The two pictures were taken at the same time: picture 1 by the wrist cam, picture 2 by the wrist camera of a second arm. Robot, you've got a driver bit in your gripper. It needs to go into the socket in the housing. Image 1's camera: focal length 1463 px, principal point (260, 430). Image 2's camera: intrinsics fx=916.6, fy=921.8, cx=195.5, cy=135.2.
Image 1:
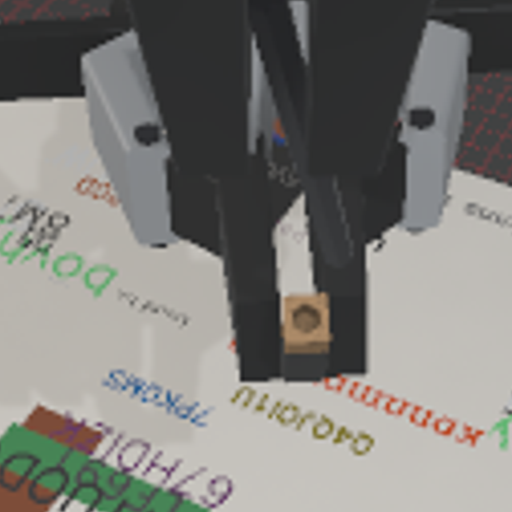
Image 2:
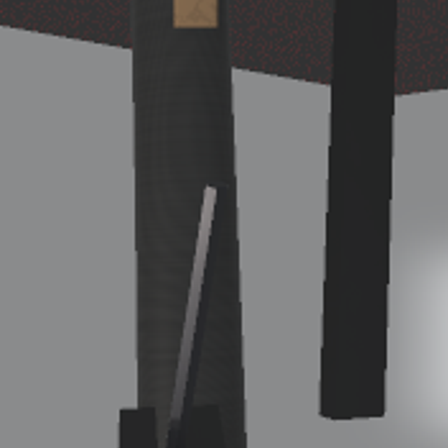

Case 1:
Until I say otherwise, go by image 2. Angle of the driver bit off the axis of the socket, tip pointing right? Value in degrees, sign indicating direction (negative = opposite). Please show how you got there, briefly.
Tip at (217, 183)
50 mm back along its center line: (176, 440)
If it were straight, that would be at (215, 442)
The difference has a component of 38.5 px left
At about 5.5 px/mm, that's 38.5 / 5.5 = 7.0 mm
Its back end leans asin(7.0 / 50) = 8° that way, so its tip points right
Answer: 8
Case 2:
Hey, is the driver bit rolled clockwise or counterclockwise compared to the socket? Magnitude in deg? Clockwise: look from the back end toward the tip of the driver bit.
Hard to tell from this view: probably between 18° clockwise and 17° counterclockwise. A closer look or another angle would help.
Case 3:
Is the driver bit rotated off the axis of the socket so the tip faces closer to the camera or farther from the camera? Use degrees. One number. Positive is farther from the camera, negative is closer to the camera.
0
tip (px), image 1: (338, 254)
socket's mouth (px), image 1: (306, 318)
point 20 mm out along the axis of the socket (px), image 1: (309, 273)
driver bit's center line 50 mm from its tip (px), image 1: (289, 80)
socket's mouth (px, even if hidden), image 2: (196, 22)
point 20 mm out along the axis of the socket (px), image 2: (196, 144)
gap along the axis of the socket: 26.7 mm
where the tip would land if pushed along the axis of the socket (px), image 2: (218, 22)
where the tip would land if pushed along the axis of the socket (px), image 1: (330, 316)
